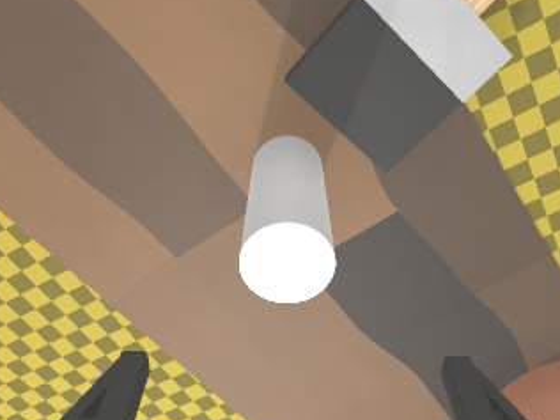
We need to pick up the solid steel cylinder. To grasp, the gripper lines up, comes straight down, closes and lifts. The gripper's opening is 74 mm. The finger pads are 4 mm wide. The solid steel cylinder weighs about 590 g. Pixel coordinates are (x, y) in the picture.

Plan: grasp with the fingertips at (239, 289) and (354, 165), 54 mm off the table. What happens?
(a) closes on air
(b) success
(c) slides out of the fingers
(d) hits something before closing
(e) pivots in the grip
b
